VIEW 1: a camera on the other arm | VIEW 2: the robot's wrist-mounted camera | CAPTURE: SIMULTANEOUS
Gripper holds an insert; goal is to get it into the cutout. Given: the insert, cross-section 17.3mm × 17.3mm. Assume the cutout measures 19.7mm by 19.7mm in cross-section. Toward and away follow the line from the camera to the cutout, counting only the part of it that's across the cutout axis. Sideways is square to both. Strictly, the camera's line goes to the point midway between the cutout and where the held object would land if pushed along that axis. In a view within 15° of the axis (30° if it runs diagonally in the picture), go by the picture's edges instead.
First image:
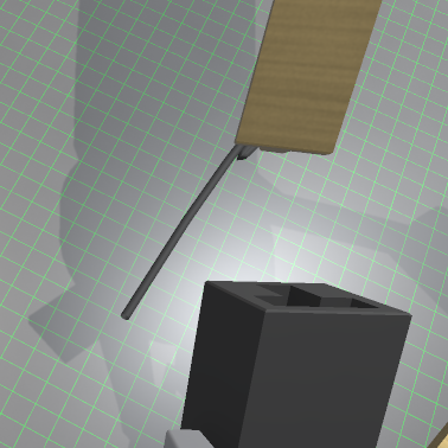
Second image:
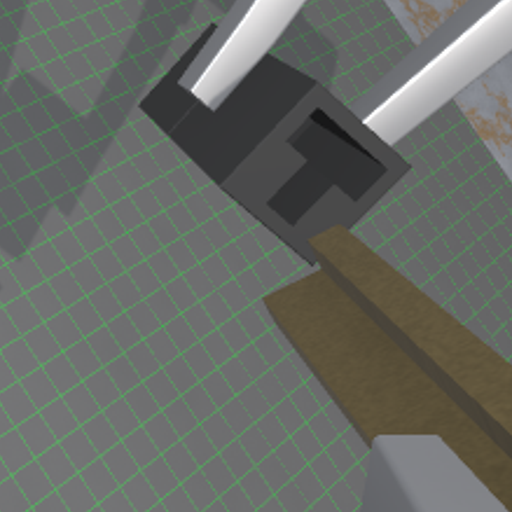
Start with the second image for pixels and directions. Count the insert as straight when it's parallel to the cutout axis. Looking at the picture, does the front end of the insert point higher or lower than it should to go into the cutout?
lower
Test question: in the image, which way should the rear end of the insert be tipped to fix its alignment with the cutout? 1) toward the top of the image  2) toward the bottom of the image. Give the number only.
2
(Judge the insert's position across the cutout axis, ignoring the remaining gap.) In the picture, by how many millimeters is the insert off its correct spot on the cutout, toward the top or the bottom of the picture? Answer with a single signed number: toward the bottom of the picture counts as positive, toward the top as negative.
+13.0 mm
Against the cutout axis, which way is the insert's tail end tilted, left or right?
Left
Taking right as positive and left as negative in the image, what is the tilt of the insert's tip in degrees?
5°
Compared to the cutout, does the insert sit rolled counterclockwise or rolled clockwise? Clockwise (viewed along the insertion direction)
Clockwise
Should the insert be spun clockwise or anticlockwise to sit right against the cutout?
anticlockwise
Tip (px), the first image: (276, 150)
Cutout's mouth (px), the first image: (298, 295)
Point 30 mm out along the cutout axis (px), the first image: (332, 136)
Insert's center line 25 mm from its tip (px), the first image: (316, 17)
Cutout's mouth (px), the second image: (315, 177)
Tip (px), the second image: (313, 287)
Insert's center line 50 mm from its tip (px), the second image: (403, 384)
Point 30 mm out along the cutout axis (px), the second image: (374, 222)
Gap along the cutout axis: 27.4 mm
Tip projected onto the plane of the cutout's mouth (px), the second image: (267, 240)
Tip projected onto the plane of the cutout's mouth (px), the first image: (252, 279)
